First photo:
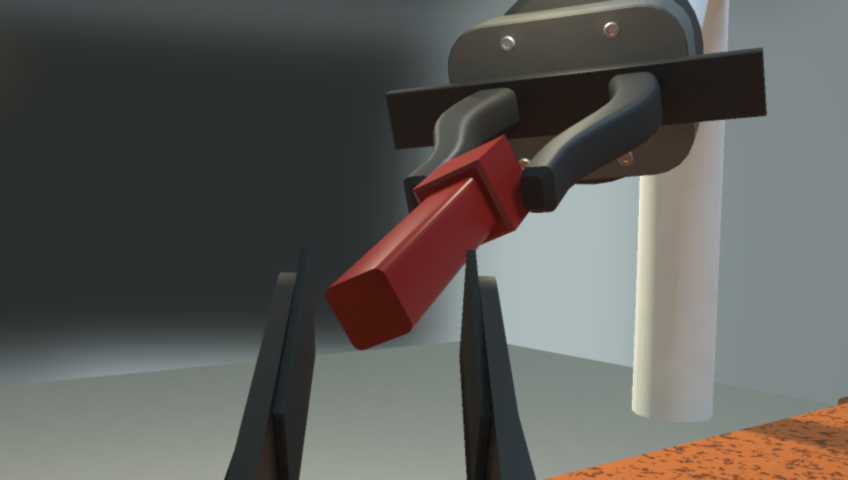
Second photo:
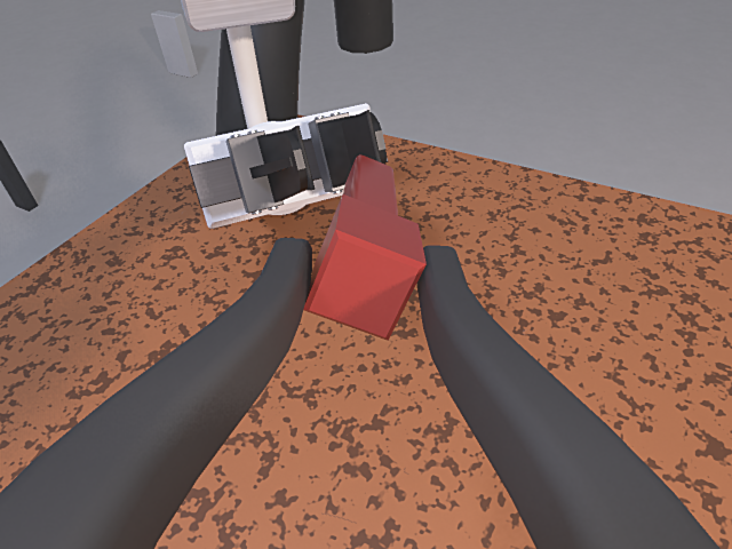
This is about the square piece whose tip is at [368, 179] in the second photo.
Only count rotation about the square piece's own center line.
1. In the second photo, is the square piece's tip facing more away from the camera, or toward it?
Away
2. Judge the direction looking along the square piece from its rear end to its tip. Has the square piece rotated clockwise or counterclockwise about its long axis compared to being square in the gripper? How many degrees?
Clockwise, 19°
